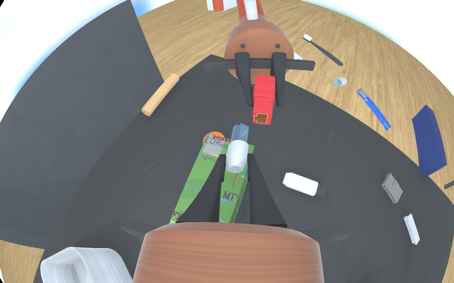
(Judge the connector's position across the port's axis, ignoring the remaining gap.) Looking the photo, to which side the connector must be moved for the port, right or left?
Right
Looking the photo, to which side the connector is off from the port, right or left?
Left
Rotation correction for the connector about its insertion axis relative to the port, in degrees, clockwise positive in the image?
-31
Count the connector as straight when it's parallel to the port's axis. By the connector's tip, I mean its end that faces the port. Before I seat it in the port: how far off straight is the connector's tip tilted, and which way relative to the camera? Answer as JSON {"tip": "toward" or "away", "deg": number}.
{"tip": "away", "deg": 7}
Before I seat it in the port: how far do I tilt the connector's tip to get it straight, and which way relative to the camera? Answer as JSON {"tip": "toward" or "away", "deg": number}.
{"tip": "toward", "deg": 7}
